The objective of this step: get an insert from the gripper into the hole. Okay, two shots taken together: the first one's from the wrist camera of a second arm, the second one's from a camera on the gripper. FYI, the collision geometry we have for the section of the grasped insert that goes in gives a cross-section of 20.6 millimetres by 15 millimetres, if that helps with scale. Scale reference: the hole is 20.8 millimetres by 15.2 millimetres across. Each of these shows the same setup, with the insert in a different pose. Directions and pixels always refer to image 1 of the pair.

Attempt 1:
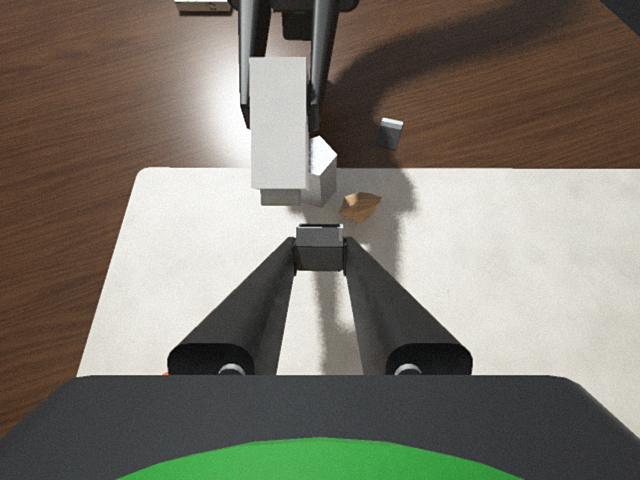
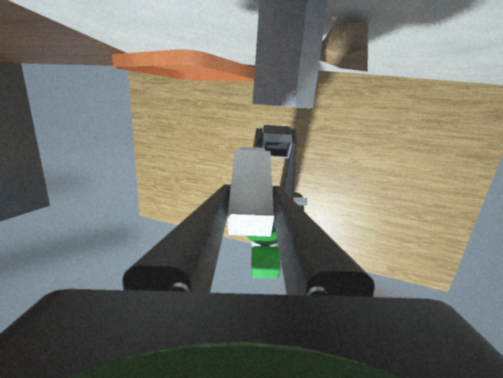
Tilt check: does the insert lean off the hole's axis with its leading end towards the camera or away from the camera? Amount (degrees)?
towards, 3 degrees
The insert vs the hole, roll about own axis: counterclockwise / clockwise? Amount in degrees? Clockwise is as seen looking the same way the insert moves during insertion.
counterclockwise, 1 degree
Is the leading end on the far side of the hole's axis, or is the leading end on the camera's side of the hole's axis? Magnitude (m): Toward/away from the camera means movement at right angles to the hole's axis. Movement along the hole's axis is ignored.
far side, 0.005 m
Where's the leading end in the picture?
x=281, y=205
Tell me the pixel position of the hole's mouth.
x=320, y=225

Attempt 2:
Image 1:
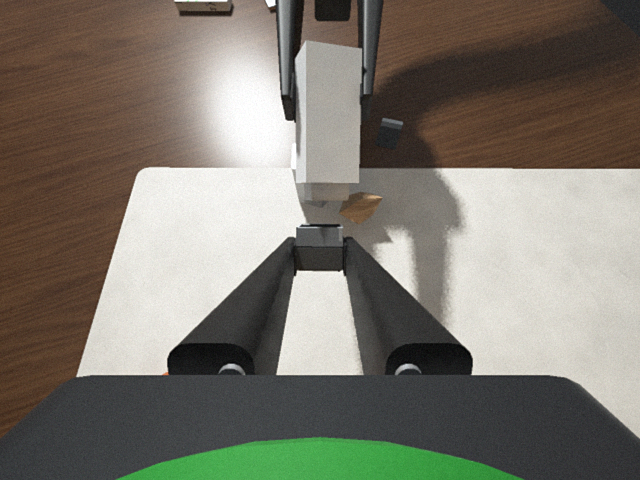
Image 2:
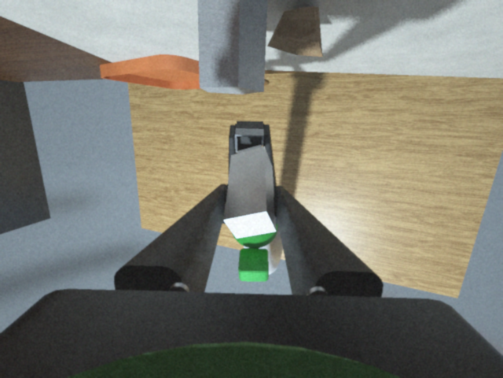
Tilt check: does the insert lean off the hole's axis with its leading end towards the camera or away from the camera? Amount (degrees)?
0 degrees
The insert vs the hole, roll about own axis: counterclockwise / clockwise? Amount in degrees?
counterclockwise, 20 degrees
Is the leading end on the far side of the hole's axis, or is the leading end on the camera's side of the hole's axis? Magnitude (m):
0.000 m
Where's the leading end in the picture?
x=325, y=199
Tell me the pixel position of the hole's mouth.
x=320, y=225

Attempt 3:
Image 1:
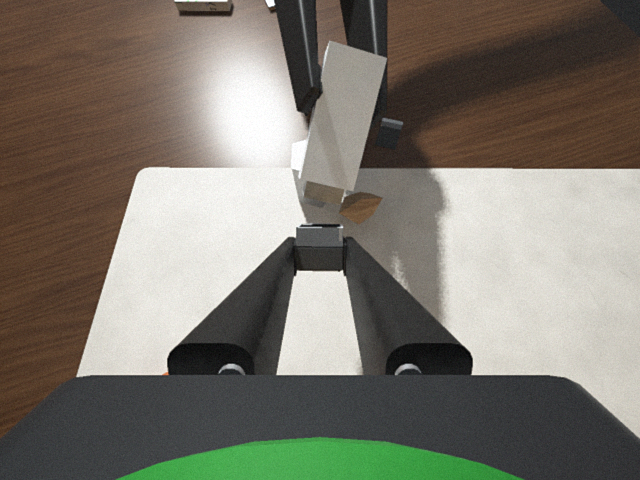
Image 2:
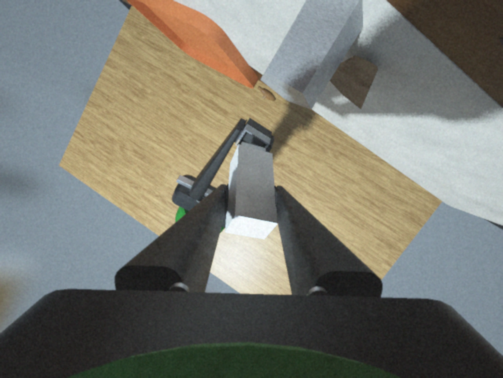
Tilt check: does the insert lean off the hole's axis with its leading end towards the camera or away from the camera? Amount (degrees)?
away, 4 degrees
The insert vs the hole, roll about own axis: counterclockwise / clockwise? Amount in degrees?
counterclockwise, 10 degrees
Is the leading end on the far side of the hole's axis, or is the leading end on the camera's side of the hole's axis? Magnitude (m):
far side, 0.003 m
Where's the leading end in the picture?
x=320, y=199
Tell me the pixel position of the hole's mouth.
x=320, y=225

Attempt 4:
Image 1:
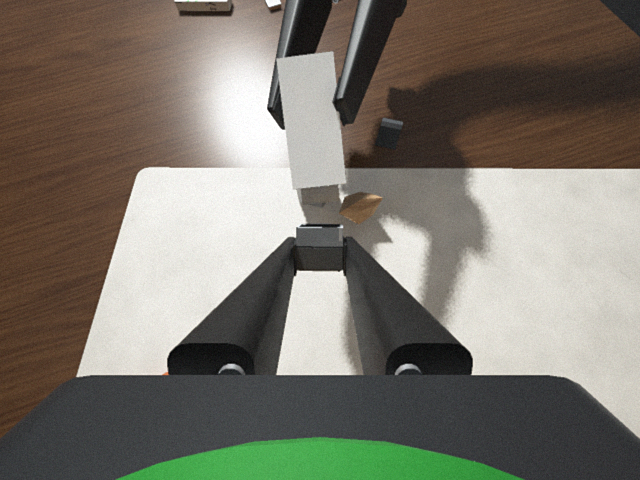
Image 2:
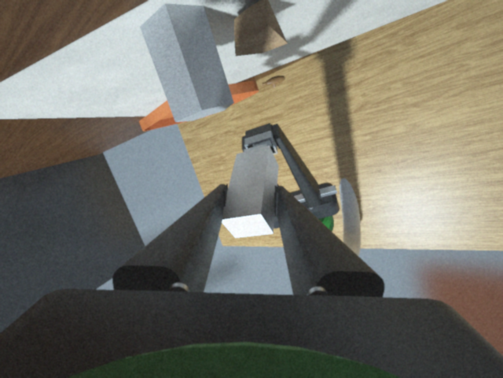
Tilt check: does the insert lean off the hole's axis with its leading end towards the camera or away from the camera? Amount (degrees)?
0 degrees
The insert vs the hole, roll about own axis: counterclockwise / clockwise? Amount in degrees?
counterclockwise, 2 degrees
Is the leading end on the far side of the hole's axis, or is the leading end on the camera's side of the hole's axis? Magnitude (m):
far side, 0.007 m
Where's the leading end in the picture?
x=321, y=202
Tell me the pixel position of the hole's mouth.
x=320, y=225

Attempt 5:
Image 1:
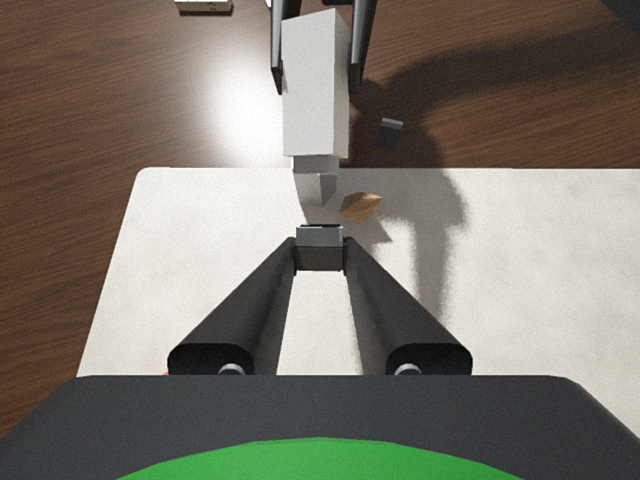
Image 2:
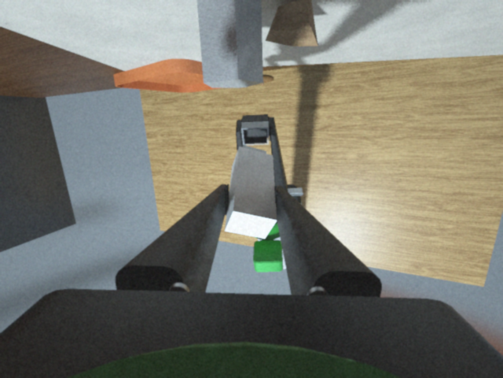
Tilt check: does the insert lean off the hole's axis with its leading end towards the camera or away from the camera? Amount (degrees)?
0 degrees
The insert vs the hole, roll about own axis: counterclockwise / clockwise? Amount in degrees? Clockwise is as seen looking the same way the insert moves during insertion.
clockwise, 21 degrees
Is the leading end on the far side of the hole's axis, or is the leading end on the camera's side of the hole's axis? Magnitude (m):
far side, 0.002 m
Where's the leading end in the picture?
x=316, y=173
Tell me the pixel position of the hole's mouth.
x=320, y=225
